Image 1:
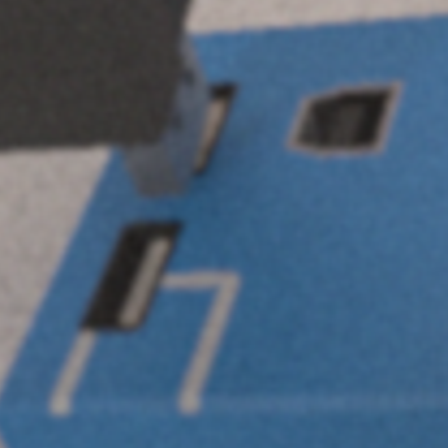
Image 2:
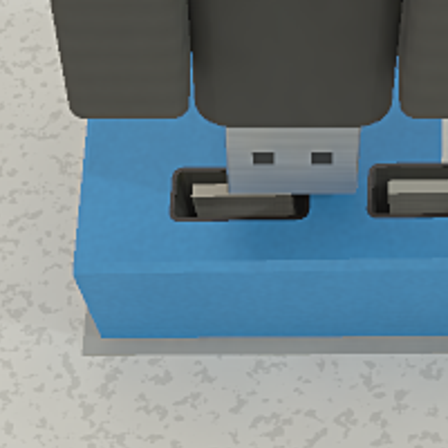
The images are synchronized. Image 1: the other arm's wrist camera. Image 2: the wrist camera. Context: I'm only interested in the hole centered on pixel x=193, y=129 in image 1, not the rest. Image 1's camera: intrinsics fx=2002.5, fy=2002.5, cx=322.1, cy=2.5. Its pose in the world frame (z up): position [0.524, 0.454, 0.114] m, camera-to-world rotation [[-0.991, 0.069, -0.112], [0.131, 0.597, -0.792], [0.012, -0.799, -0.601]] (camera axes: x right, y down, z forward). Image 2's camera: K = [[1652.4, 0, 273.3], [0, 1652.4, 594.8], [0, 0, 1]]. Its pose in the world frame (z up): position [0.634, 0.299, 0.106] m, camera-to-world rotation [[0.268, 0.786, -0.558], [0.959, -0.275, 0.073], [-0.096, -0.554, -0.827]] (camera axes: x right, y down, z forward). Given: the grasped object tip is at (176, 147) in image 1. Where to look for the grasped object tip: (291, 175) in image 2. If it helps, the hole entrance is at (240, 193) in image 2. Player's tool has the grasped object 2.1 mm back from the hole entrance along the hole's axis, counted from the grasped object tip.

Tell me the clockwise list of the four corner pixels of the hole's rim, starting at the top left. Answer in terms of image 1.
(186, 88), (237, 84), (200, 173), (147, 176)
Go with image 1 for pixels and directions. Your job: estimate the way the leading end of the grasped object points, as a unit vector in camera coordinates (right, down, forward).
[0.21, 0.74, 0.64]
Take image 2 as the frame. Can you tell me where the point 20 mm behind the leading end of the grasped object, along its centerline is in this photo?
(294, 29)
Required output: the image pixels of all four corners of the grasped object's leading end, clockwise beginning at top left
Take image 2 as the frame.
(228, 155), (355, 155), (356, 195), (227, 195)
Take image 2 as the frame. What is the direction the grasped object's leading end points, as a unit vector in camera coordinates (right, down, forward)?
[0.00, 0.37, 0.93]
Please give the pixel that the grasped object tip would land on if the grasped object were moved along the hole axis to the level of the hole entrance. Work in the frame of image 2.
(294, 187)
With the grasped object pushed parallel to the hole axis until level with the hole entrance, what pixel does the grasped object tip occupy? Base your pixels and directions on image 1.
(183, 166)
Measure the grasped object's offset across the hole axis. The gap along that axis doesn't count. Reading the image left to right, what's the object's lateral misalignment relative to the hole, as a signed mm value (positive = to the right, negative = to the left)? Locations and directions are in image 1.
-2.0 mm
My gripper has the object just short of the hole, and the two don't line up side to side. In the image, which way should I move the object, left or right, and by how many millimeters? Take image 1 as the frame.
Right, 2.0 mm
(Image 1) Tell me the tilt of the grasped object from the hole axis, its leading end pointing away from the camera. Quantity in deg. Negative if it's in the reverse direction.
7.1
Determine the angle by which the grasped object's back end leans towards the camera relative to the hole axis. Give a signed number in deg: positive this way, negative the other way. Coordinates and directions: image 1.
7.1
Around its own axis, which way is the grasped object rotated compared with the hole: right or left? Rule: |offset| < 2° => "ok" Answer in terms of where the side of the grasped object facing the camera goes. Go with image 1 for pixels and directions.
Right
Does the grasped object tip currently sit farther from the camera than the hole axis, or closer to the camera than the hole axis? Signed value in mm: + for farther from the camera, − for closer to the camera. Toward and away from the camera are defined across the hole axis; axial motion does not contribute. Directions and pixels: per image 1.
-4.8
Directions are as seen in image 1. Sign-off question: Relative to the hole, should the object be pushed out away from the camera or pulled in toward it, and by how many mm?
Out away from the camera, 4.8 mm
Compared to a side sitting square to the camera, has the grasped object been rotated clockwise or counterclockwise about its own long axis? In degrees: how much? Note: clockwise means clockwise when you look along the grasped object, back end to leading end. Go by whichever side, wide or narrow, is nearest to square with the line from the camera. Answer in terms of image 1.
Clockwise, 25.6°
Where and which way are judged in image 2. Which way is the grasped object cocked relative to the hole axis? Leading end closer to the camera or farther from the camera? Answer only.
Closer
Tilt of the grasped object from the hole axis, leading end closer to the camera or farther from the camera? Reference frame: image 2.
Closer
